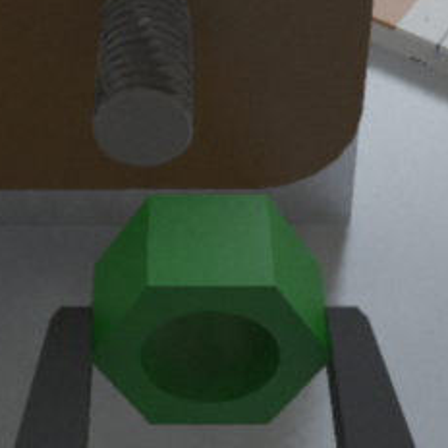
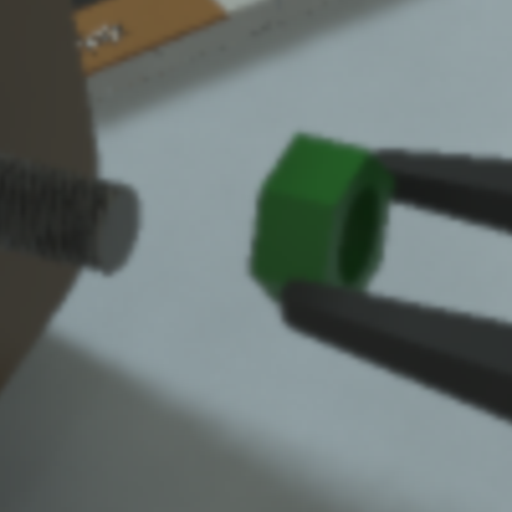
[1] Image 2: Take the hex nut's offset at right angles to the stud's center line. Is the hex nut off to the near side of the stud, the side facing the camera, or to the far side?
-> far
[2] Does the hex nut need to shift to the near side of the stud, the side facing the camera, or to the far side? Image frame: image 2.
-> near
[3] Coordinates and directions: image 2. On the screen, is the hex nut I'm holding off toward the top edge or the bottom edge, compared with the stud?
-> top
